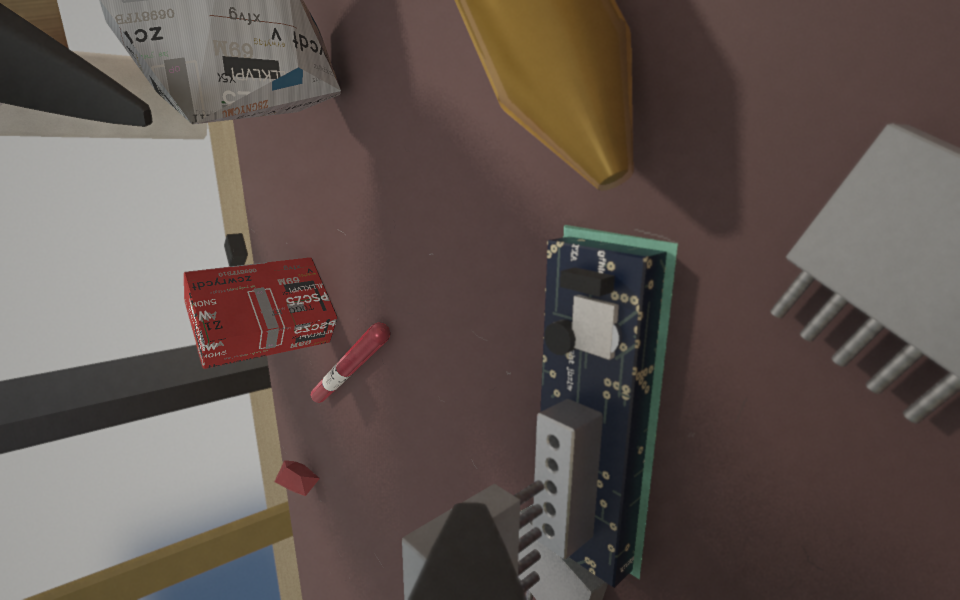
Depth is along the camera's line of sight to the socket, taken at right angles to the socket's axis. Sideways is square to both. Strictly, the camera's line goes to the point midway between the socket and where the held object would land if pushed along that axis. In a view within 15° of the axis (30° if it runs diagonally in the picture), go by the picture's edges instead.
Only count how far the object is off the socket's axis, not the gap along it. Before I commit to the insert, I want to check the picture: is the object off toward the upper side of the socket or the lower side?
It's off toward the lower side in the picture.
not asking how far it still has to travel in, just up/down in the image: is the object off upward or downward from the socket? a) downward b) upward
a
